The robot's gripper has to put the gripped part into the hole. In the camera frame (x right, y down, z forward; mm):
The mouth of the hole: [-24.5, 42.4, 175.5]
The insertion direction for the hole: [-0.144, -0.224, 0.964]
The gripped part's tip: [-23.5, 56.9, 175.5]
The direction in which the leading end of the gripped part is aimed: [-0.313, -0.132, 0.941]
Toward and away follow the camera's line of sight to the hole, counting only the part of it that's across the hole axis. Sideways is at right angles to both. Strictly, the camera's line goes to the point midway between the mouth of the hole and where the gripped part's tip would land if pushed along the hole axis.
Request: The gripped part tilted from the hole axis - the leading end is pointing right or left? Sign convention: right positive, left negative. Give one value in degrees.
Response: -10

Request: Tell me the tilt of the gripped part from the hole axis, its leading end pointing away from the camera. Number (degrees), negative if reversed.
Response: 5

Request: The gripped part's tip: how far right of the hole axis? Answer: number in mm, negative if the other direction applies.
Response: 0.7

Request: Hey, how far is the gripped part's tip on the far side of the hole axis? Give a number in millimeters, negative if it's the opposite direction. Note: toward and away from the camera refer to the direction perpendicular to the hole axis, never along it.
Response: 14.1
